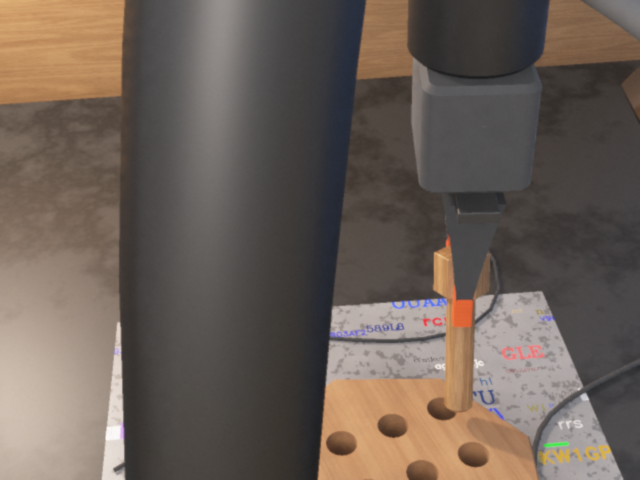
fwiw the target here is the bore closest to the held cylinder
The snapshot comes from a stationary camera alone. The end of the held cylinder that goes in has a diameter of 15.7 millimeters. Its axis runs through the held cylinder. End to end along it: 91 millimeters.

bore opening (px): (442, 408)
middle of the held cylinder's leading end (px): (458, 407)
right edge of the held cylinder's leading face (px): (468, 408)
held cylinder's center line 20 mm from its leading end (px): (459, 375)
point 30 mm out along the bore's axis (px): (446, 372)
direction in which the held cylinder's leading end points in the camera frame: [0.02, 0.96, 0.29]
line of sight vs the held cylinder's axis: 63 deg
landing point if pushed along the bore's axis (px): (457, 418)
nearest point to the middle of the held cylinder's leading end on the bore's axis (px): (443, 398)

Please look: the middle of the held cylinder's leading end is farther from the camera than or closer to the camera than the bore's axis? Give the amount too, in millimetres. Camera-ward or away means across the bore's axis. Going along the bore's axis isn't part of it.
5.3 mm closer

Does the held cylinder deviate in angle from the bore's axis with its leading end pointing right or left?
right

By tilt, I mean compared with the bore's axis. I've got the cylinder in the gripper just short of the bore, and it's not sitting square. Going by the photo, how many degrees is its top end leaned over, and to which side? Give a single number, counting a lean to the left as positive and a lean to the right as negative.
5°

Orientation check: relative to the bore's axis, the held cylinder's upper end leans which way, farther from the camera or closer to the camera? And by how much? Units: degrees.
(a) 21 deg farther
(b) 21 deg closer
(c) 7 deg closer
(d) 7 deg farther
a

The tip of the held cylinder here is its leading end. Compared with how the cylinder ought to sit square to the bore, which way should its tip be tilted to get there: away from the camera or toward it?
Away from the camera

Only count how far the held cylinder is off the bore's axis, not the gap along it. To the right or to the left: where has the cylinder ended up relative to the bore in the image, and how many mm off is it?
To the right, 9.0 mm

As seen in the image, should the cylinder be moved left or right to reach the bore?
Left
